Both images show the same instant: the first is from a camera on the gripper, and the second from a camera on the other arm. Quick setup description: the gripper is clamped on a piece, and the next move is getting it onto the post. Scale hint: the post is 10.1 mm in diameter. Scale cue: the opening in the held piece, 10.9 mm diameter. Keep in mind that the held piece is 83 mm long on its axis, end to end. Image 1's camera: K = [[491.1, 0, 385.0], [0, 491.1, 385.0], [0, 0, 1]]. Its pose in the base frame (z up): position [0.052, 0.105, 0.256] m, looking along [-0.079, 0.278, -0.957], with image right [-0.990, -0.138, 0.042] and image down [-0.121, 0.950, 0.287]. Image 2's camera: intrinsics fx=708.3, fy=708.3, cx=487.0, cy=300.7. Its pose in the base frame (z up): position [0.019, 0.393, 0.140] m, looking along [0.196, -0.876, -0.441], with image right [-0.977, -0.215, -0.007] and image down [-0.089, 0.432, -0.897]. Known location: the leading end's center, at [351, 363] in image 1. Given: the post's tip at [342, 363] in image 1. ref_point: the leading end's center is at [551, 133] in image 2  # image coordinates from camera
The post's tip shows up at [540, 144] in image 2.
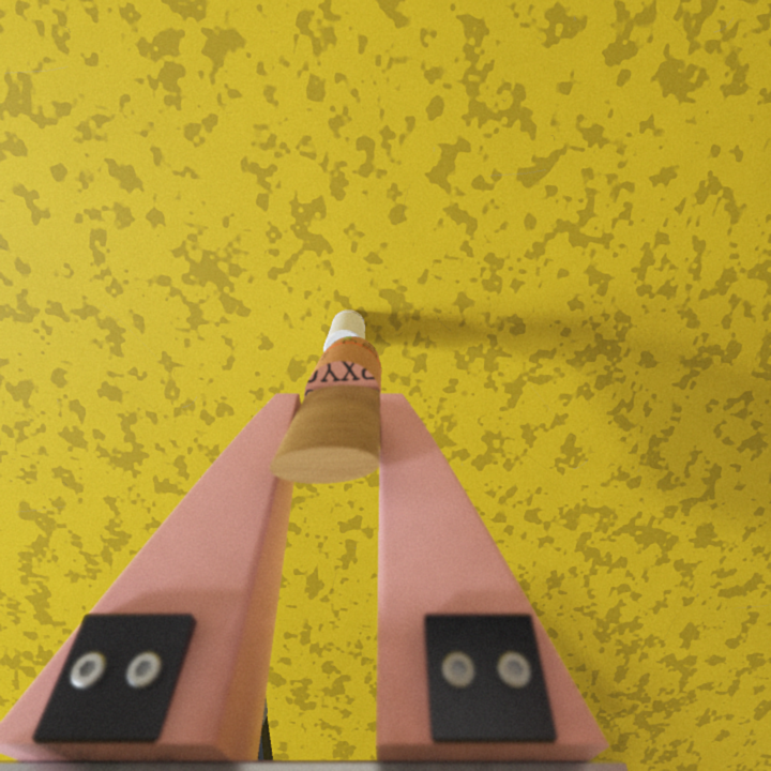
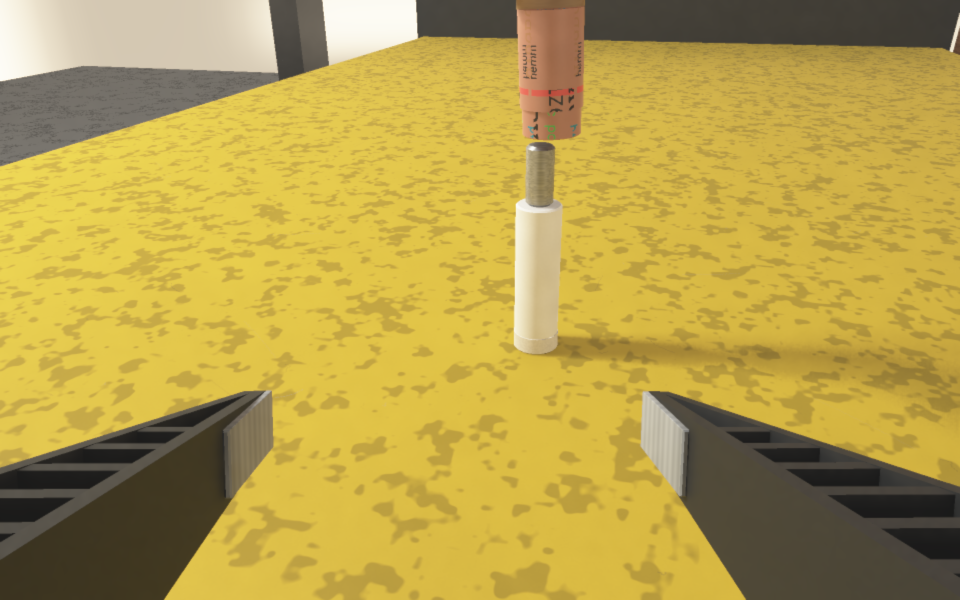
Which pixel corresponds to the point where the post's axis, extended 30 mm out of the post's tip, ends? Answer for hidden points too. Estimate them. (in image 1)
[338, 386]
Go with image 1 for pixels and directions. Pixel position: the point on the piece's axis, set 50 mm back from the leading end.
[339, 409]
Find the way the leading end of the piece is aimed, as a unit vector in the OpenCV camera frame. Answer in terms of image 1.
[0.00, -0.29, 0.96]
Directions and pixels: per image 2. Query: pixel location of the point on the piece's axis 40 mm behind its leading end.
[550, 9]
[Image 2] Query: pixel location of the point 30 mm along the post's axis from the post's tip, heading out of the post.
[543, 53]
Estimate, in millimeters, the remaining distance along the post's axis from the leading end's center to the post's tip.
4 mm
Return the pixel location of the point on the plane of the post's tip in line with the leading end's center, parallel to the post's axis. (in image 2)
[551, 144]
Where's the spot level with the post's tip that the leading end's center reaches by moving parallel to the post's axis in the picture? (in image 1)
[352, 360]
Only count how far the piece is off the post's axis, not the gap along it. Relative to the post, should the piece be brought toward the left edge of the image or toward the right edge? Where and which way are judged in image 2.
It should be brought toward the left edge.
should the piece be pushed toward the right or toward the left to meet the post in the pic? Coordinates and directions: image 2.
toward the left
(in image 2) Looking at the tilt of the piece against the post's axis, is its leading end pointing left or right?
Right
